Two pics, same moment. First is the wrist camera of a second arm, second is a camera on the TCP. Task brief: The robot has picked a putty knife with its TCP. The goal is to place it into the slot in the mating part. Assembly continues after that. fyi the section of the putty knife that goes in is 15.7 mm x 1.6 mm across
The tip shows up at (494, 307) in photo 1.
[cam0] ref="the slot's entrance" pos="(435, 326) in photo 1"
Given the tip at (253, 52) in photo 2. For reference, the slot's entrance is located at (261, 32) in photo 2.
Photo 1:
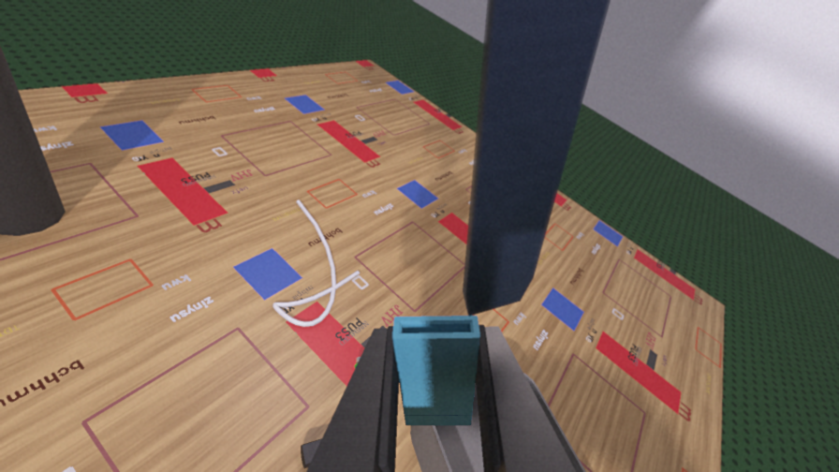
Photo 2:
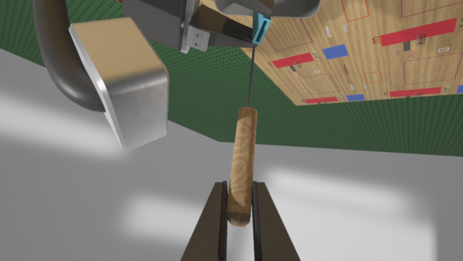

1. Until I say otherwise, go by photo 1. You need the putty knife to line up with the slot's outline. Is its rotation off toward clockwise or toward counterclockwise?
It's off toward counterclockwise.
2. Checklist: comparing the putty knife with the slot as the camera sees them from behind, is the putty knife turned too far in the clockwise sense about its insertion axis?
No
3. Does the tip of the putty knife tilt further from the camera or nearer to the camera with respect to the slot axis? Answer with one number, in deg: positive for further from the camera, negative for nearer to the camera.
+2.8
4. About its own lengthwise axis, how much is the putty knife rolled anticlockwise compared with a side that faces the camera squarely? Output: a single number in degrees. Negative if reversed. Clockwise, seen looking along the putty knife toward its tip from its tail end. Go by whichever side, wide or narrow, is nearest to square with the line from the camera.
+34.7
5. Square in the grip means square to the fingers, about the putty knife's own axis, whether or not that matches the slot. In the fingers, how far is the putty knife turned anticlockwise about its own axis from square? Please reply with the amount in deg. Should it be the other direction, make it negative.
+0.2
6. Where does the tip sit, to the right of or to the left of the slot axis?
Right
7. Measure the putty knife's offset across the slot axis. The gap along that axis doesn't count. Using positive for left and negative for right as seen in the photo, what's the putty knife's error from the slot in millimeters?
-13.2 mm
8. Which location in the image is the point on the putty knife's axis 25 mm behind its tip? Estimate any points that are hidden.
(509, 222)
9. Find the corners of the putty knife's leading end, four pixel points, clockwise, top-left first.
(467, 313), (518, 298), (520, 301), (469, 316)
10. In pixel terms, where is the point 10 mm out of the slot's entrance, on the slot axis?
(435, 299)
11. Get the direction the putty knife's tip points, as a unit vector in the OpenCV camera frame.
[0.02, 0.73, 0.68]
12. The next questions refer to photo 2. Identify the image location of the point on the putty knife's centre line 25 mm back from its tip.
(251, 74)
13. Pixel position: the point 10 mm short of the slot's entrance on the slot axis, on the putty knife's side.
(261, 39)
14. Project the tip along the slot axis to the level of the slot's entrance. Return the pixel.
(253, 46)
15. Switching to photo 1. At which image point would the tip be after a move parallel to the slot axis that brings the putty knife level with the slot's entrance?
(491, 328)
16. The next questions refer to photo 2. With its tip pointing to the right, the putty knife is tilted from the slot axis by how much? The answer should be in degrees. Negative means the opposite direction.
+3.2
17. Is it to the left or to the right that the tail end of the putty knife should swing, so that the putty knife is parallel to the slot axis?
Right
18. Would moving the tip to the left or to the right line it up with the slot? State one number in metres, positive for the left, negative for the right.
-0.0060
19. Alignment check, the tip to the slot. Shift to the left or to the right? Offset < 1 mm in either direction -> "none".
Right
